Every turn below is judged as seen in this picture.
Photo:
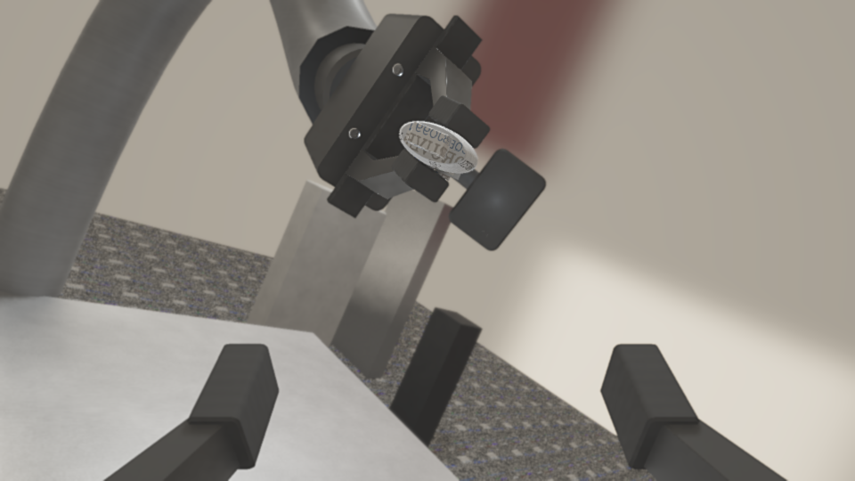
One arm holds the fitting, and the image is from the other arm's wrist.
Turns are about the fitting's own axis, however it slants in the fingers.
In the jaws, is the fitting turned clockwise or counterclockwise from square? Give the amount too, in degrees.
13 degrees counterclockwise
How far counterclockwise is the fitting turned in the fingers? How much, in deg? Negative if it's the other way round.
13
